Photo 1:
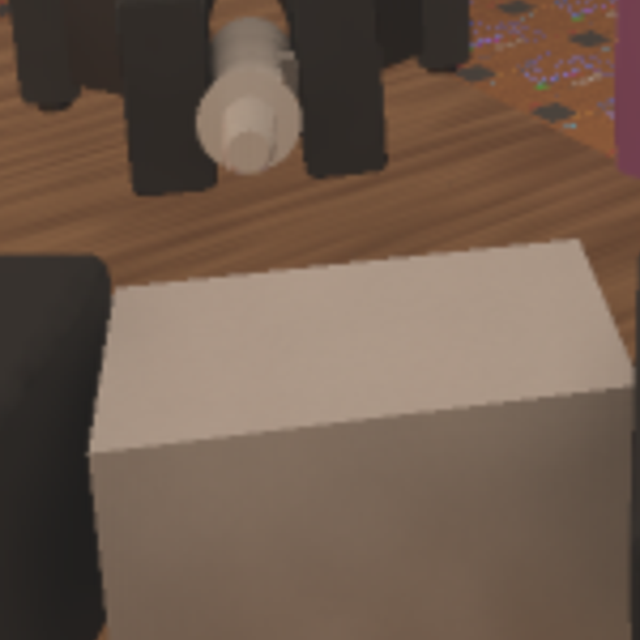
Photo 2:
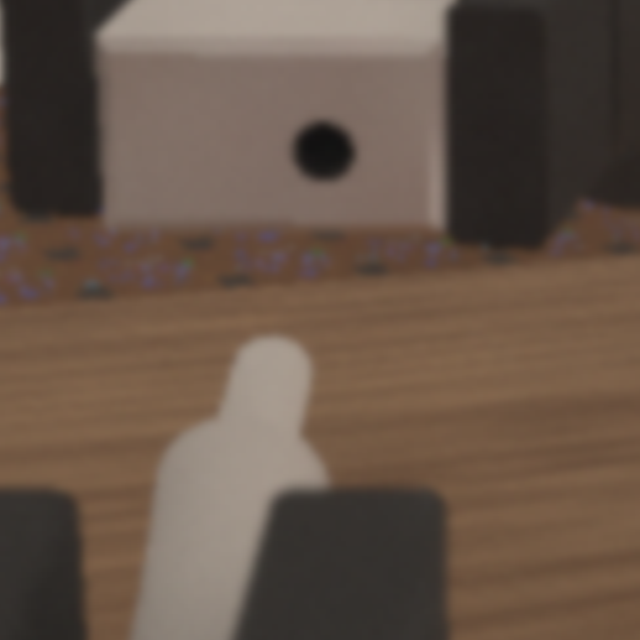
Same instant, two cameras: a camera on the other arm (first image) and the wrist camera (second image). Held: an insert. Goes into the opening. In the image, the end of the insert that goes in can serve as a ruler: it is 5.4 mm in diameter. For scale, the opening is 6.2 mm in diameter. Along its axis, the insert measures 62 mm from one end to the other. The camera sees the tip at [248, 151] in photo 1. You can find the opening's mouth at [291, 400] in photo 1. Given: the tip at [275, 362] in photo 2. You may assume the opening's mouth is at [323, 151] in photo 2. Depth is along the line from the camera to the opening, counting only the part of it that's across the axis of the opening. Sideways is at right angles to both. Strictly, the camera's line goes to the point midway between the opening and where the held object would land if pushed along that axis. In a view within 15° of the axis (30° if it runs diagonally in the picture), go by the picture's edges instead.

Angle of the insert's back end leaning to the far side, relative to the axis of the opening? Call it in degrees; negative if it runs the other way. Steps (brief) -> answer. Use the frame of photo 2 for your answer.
If it were straight, the insert would be seen about 22° from end-on
It's seen about 31° from end-on
Its back end leans 31 - 22 = 9° to the far side, so its tip points to the near side
Final answer: +9
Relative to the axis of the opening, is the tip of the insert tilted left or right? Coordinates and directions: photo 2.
left
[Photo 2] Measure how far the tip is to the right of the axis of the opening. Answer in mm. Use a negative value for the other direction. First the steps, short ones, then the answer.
Tip at [275, 362], opening at [323, 151]
Gap along the axis ≈ 53.3 mm
Pushed straight in, it lands at [356, 159]
Its miss has a component of 33.2 px right
Scale that way ≈ 10.73 px/mm
Offset = 33.2 / 10.73 = 3.1 mm
Final answer: +3.1
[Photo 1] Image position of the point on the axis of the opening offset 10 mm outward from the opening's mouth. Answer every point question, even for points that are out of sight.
[288, 337]
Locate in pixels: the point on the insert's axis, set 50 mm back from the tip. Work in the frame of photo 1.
[250, 72]
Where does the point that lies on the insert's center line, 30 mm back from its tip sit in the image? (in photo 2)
[210, 619]
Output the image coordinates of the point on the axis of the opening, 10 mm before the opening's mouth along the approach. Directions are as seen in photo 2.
[309, 181]
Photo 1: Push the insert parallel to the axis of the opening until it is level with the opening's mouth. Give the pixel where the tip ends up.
[248, 415]
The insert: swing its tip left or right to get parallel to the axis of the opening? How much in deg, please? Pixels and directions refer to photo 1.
0°
